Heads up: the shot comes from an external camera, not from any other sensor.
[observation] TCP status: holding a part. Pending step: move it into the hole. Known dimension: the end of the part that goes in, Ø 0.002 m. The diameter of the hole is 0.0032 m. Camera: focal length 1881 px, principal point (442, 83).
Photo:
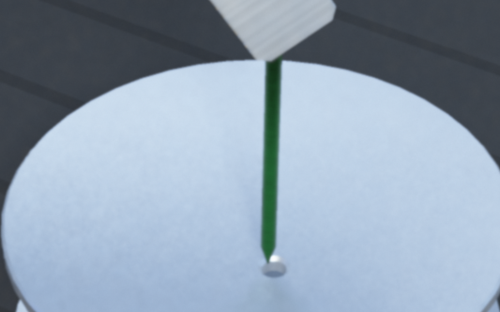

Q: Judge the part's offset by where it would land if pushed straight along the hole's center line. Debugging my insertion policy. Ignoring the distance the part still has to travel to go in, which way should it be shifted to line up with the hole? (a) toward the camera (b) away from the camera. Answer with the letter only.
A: b
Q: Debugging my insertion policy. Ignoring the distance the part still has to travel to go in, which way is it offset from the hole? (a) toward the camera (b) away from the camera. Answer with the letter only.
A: a
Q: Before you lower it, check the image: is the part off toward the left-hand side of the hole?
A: Yes
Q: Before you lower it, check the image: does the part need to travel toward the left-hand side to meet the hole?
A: No
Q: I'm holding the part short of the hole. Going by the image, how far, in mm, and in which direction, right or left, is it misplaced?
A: 0.8 mm, left
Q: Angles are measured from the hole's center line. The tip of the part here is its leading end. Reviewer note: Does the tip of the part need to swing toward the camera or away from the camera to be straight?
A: The tip needs to swing 1.8° toward the camera.
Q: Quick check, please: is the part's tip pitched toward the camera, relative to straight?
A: No
